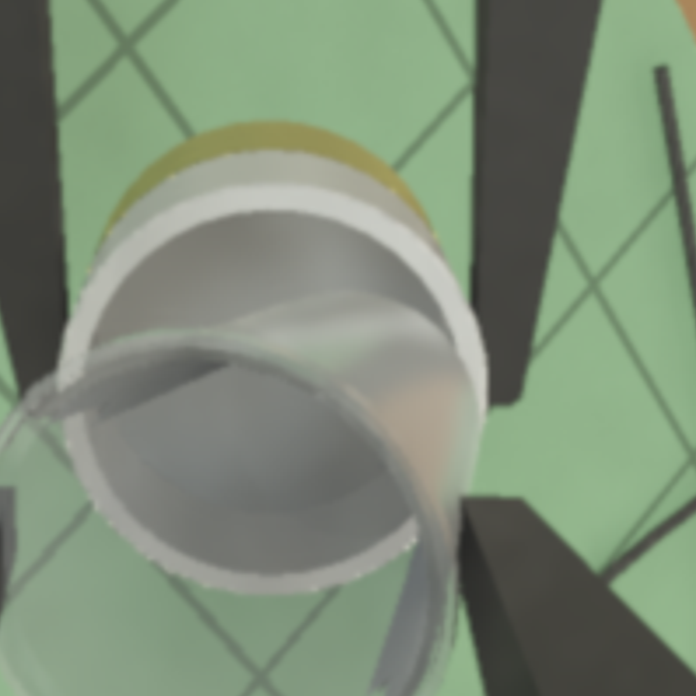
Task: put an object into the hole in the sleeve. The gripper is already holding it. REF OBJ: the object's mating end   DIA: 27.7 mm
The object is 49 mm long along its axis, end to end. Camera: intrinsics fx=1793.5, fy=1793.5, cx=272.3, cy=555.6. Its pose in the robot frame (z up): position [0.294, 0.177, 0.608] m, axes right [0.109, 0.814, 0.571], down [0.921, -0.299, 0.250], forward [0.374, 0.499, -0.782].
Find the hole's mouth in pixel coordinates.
(272, 399)
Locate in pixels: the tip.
(350, 420)
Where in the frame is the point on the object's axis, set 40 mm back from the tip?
(235, 548)
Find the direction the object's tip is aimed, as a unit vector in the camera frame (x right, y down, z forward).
[0.29, -0.34, 0.90]
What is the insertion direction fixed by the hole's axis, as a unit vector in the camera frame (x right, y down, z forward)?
[-0.01, -0.38, 0.93]
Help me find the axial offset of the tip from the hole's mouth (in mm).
5 mm
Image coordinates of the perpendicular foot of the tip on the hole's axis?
(273, 412)
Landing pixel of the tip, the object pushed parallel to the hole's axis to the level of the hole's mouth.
(348, 407)
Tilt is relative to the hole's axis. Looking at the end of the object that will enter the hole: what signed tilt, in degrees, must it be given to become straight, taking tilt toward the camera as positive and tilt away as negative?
3°
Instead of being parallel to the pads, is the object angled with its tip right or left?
Right
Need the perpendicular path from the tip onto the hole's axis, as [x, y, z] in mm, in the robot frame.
[-1.8, -6.6, -4.5]
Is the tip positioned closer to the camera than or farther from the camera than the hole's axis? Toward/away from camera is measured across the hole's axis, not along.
Farther
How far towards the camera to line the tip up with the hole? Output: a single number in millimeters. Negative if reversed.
2
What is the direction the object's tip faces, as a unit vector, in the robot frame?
[0.05, 0.78, -0.62]
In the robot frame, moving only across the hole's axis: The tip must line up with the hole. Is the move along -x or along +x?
-x
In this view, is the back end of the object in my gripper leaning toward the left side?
Yes
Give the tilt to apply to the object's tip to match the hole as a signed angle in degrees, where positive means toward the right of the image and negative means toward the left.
-17°
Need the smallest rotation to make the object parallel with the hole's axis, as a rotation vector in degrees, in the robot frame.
[-17, 3, 2]
